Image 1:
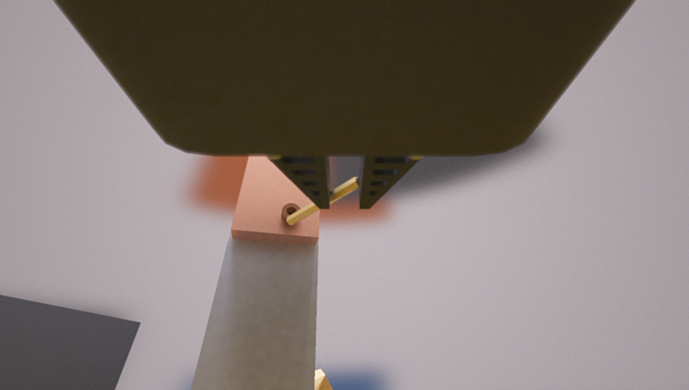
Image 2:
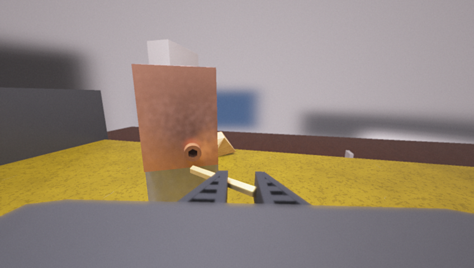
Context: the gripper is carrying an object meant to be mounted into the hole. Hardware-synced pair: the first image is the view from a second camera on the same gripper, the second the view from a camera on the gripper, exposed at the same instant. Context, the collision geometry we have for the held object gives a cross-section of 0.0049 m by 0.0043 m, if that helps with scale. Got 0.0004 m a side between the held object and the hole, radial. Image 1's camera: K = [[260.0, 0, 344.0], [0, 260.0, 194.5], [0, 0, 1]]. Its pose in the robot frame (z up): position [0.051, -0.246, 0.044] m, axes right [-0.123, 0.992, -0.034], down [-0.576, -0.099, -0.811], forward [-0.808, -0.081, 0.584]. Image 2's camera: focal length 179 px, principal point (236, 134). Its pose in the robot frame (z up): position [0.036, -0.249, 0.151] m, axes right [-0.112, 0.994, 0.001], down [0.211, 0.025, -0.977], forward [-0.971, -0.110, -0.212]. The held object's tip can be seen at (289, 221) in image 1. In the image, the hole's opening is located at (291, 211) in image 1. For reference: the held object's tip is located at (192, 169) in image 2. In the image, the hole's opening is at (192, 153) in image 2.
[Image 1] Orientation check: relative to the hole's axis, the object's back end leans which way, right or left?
right
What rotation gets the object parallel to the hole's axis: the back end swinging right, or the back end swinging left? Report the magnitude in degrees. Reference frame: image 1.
34.0 deg left
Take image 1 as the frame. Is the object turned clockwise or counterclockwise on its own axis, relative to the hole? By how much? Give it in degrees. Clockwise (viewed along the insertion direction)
Unclear from this view: somewhere between 27.0 deg clockwise and 3.0 deg counterclockwise. A closer look or another angle would help.
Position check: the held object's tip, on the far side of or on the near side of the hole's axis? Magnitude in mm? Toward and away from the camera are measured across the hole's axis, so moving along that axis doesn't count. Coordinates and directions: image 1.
8.4 mm to the near side
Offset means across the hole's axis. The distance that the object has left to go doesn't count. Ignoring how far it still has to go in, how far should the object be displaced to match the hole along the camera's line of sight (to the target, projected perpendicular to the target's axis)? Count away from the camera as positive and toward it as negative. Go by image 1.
+8.4 mm
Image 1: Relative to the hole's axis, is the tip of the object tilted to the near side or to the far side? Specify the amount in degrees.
5.9 deg to the near side
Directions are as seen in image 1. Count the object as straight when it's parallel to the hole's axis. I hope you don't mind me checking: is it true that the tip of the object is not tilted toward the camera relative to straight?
No
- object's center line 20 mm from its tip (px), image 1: (318, 204)
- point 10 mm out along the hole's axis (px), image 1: (293, 200)
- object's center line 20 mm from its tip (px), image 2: (217, 178)
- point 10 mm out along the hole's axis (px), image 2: (193, 159)
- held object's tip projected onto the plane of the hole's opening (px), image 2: (192, 167)
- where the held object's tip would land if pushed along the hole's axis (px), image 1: (289, 224)
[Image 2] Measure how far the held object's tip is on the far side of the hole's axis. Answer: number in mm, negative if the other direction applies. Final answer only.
8.3
